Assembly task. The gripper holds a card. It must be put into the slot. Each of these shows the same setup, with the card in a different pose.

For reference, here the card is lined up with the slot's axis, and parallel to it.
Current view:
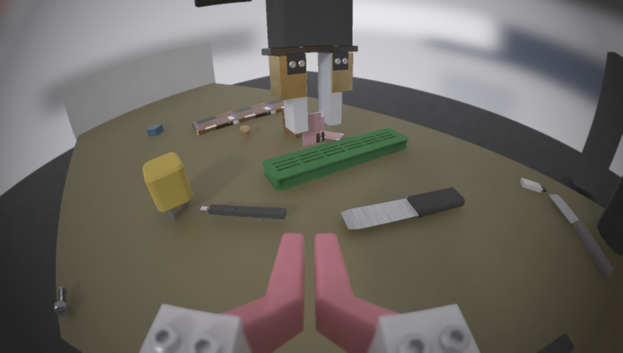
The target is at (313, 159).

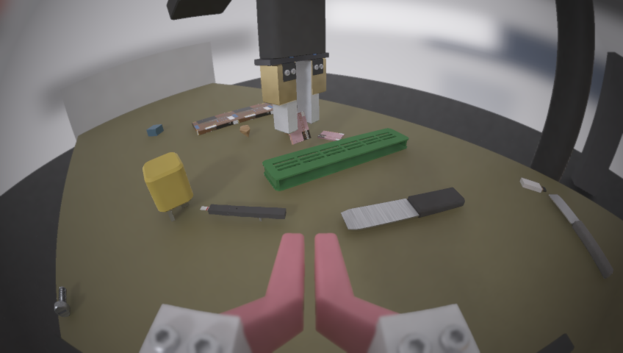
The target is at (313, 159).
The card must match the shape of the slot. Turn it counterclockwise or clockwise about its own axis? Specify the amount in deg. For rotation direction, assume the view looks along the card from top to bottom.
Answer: 1° counterclockwise
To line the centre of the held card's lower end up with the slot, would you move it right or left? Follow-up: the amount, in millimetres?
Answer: 13 mm right
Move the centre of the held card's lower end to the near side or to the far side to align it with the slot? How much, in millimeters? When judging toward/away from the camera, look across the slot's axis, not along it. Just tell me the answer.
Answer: 26 mm to the near side
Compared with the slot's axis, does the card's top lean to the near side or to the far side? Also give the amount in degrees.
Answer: 14° to the far side
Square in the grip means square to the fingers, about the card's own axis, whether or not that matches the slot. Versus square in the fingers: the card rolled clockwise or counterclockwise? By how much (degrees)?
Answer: 21° clockwise
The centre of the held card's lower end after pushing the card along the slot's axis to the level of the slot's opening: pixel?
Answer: (301, 148)
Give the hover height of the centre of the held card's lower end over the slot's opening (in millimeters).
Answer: 10

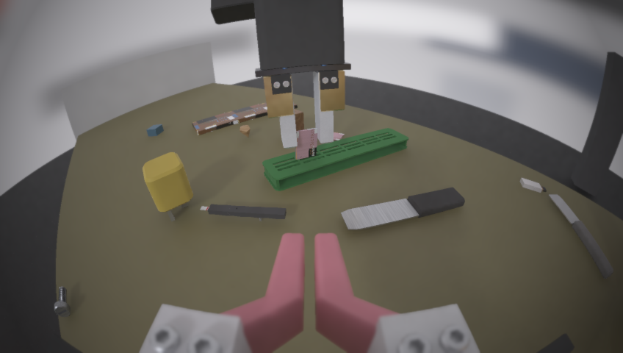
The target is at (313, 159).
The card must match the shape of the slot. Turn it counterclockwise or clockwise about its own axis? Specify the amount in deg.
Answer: 2° counterclockwise
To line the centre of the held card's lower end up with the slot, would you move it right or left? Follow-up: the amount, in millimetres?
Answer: 9 mm right
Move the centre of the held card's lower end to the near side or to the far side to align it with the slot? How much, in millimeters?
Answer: 3 mm to the near side
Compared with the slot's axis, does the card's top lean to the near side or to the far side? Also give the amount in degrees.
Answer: 1° to the near side
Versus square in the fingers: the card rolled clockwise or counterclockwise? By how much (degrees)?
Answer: 16° counterclockwise
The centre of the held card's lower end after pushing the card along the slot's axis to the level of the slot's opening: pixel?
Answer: (305, 158)
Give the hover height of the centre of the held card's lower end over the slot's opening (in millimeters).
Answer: 1

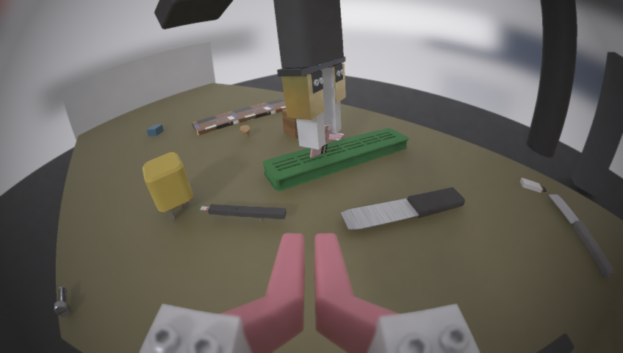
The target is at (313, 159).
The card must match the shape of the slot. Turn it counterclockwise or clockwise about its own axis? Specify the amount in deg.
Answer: 17° clockwise
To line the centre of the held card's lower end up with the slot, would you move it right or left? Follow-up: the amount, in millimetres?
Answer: 5 mm left
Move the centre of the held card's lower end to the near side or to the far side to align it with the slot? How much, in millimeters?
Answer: 3 mm to the near side
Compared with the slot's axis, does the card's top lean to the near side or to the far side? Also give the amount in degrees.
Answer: 2° to the far side
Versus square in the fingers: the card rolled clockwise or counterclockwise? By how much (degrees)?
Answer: 14° clockwise
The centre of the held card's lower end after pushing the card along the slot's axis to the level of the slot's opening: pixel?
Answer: (318, 158)
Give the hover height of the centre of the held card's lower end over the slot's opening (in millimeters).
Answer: 4

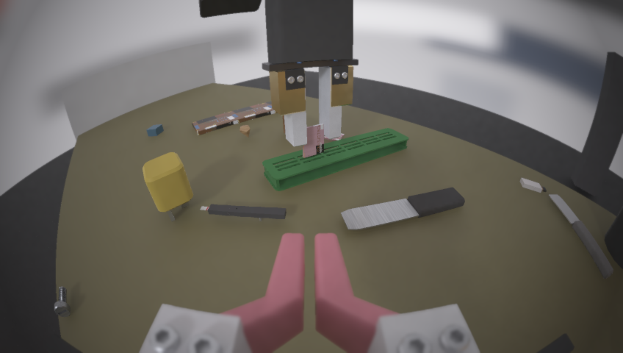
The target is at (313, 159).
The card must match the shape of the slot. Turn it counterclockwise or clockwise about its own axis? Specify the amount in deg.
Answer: 0°
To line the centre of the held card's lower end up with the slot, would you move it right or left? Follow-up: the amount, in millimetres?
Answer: 0 mm
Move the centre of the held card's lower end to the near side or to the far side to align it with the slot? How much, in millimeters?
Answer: 1 mm to the far side
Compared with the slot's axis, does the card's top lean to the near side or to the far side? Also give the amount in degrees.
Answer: 0°
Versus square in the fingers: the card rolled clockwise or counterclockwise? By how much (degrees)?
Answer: 4° counterclockwise
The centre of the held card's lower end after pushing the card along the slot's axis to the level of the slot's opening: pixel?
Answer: (313, 159)
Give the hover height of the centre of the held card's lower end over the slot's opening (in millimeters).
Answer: 6
